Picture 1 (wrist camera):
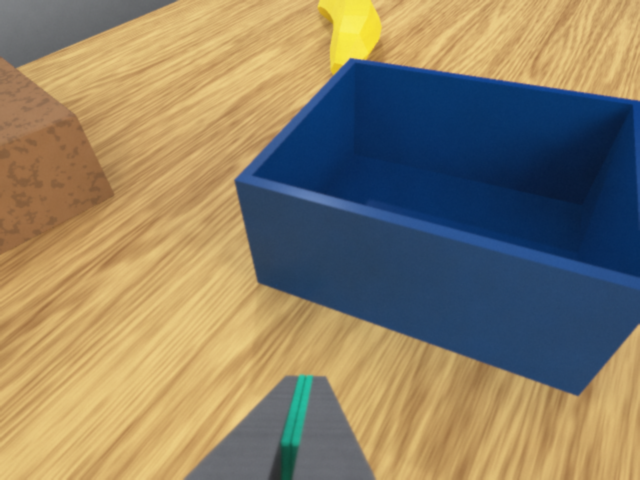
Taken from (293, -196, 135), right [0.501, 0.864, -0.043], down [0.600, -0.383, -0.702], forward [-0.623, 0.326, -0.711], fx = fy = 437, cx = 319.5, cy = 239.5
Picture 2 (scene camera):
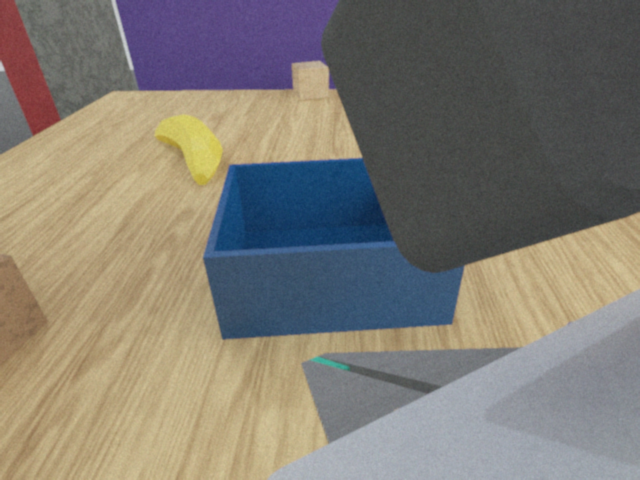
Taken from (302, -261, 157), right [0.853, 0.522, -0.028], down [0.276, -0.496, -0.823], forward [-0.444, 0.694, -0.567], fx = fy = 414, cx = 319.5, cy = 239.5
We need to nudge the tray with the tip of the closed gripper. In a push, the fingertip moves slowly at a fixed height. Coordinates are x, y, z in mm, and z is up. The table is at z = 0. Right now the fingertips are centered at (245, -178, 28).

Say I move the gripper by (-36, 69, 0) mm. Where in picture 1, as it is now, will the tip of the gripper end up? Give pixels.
(427, 216)

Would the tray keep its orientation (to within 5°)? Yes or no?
Yes
